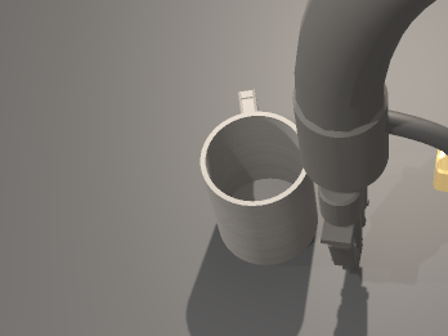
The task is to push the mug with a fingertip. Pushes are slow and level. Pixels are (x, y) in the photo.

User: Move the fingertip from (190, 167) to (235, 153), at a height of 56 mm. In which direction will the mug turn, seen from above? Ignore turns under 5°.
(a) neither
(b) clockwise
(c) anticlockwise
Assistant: b
